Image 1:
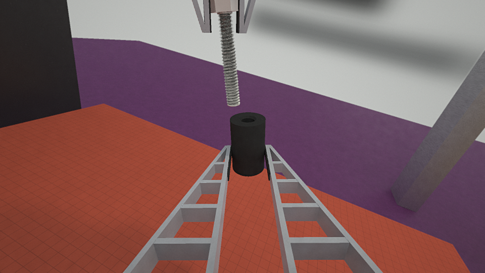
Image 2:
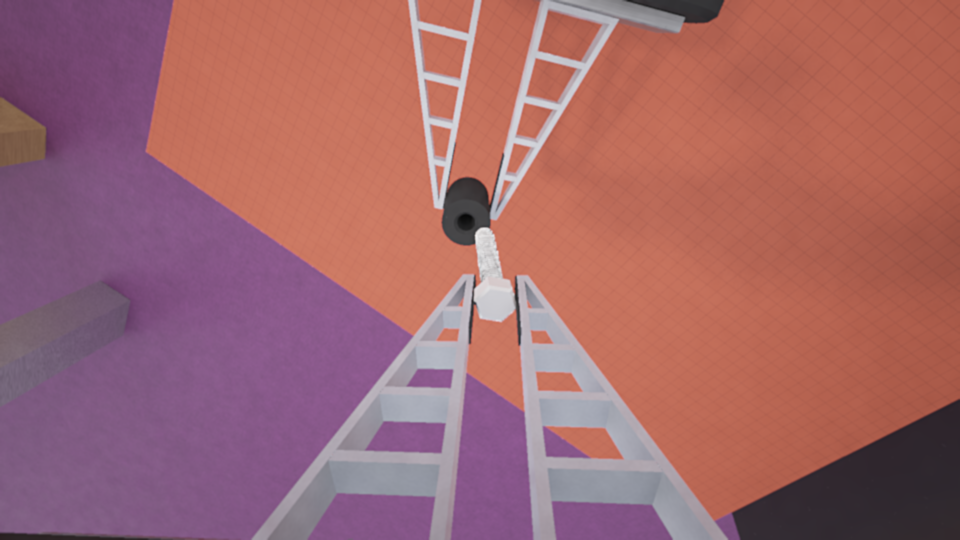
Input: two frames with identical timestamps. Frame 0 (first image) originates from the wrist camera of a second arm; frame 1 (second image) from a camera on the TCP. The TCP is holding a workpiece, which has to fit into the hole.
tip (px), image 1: (233, 104)
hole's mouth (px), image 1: (247, 118)
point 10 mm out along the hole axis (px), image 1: (247, 103)
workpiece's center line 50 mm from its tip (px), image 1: (224, 7)
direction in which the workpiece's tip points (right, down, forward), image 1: [0.07, 0.88, 0.48]
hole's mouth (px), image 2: (466, 223)
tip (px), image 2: (484, 235)
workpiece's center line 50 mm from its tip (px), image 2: (494, 297)
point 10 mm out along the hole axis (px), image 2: (465, 232)
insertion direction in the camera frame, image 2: [-0.01, -0.47, 0.88]
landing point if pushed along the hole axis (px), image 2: (484, 227)
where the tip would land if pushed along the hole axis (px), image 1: (234, 119)
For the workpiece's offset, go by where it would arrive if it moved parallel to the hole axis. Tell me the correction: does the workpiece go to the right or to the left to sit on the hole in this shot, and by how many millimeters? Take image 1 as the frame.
To the right, 8.3 millimeters
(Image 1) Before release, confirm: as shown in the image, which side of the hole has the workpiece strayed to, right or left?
Left
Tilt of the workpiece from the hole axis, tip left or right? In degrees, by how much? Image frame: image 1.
right, 3°
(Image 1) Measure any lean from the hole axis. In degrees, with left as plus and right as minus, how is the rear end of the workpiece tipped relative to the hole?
+3°
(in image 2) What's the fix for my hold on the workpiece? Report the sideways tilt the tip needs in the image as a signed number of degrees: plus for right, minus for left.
3°
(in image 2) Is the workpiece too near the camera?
No
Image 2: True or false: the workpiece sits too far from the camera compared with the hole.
True
